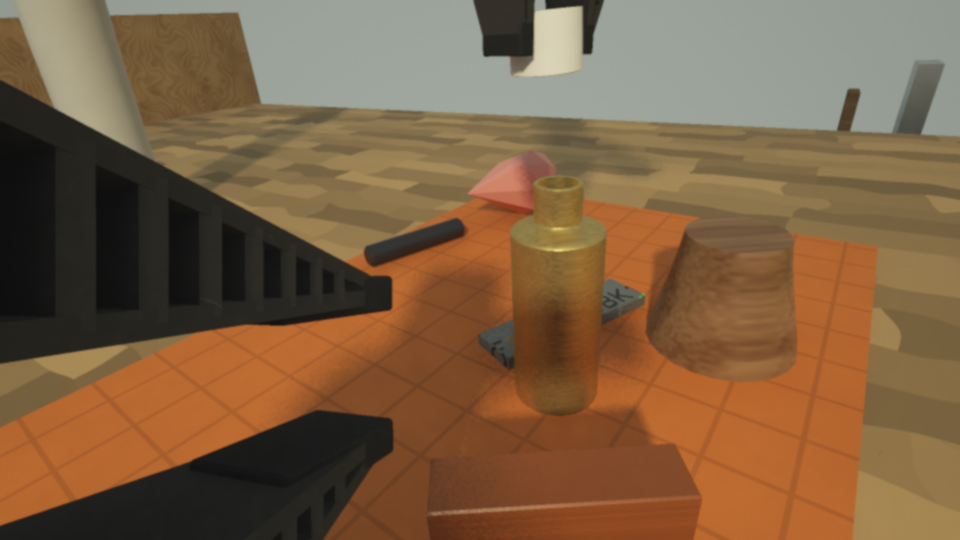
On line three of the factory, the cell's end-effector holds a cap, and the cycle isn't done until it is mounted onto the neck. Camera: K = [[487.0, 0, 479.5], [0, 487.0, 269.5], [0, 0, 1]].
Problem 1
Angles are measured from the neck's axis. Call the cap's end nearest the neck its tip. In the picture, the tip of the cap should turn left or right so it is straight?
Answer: left
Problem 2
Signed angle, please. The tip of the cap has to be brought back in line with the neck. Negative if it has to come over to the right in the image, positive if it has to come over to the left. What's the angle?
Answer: 2°
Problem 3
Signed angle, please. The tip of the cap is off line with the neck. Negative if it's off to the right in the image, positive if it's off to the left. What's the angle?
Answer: -2°
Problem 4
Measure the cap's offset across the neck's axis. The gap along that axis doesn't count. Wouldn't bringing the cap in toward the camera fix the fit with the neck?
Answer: Yes
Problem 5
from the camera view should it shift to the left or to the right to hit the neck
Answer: to the right
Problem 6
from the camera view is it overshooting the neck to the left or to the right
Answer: to the left
